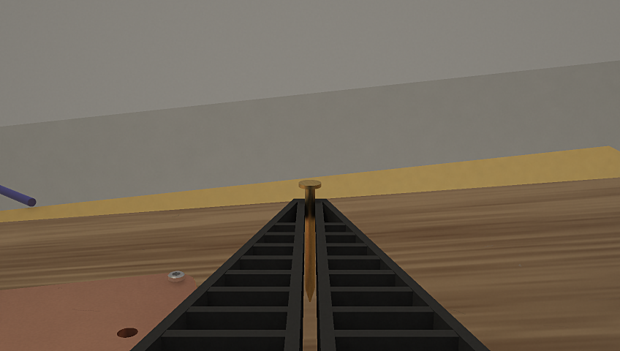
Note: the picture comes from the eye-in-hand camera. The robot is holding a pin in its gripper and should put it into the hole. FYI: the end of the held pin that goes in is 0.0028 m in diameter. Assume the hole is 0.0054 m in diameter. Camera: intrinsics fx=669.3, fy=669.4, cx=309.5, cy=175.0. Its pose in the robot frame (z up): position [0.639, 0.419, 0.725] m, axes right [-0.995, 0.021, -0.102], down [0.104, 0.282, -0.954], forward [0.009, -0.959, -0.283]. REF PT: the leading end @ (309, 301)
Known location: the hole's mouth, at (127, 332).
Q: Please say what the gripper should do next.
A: Move the pin 49 mm left and 8 mm towards the camera. Then push it straight in.

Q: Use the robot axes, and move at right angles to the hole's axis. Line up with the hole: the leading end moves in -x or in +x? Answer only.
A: +x

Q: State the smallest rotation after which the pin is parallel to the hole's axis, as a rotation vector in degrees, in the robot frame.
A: [0, 0, 0]

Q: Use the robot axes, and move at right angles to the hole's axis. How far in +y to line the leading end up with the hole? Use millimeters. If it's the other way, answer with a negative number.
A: 14

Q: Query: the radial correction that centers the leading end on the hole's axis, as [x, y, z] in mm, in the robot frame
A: [47.8, 14.0, 5.3]
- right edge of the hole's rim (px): (137, 331)
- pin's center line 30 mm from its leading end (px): (309, 200)
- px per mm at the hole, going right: 3.9
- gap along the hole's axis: 2 mm
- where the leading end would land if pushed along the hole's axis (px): (309, 306)
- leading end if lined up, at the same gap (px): (127, 327)
